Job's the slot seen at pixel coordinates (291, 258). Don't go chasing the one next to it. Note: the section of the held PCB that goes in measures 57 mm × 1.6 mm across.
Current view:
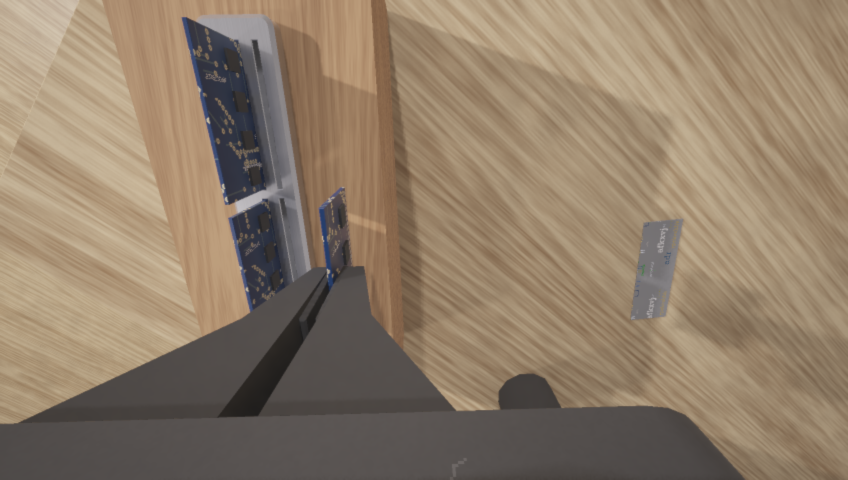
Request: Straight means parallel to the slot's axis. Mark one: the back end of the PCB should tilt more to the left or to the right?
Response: left

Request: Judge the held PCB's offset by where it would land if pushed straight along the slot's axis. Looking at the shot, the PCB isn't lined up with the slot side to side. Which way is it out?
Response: Right

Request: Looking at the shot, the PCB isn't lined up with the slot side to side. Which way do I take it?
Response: Left

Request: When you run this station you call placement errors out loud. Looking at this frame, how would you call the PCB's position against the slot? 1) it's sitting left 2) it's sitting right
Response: 2

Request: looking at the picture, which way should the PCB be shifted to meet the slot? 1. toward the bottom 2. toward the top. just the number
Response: 1
